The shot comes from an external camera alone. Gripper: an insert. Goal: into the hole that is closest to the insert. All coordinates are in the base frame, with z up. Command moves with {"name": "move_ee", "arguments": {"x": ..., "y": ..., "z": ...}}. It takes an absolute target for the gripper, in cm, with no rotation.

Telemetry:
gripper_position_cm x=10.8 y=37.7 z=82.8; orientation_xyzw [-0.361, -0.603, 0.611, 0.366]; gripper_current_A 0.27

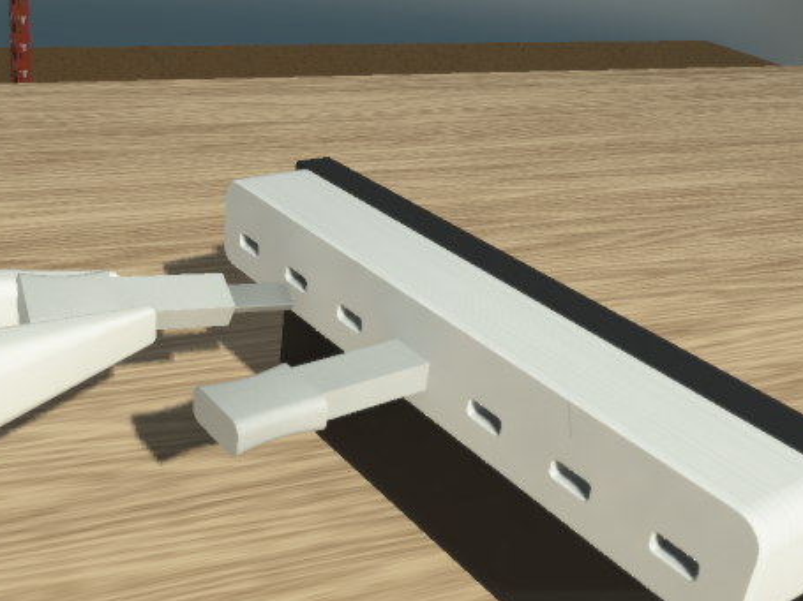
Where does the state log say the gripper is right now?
x=10.8 y=37.7 z=82.8
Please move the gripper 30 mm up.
{"name": "move_ee", "arguments": {"x": 10.8, "y": 37.7, "z": 85.8}}
